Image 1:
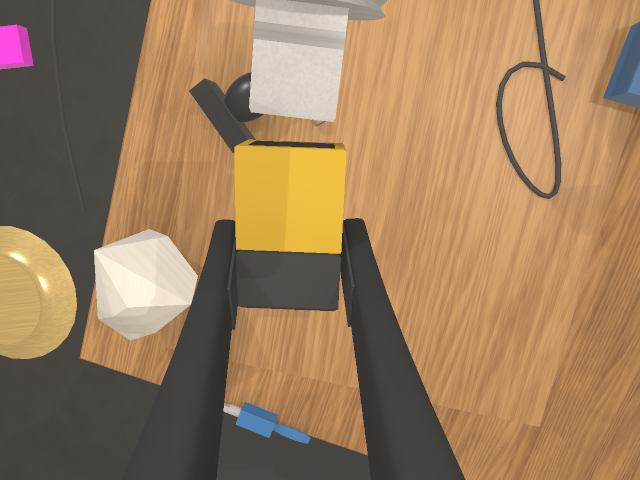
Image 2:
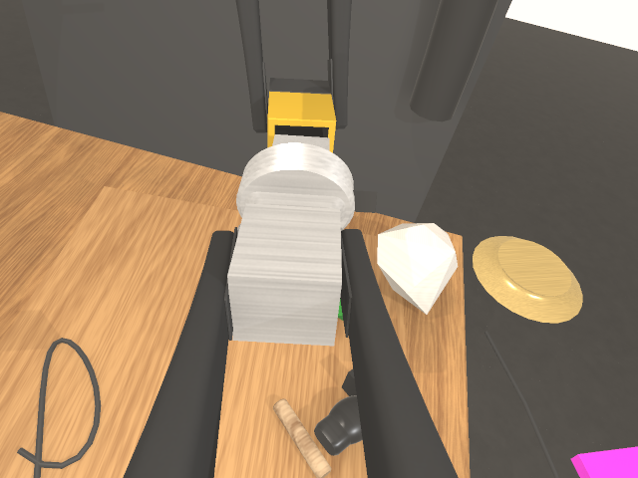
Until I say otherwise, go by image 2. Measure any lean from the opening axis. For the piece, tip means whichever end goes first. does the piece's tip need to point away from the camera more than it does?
no
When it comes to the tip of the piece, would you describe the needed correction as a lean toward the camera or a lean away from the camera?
Toward
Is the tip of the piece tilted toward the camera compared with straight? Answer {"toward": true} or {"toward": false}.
{"toward": false}
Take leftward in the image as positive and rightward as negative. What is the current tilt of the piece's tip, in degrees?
-4°
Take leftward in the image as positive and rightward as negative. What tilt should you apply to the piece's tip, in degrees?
4°
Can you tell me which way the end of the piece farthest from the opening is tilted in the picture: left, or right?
Left
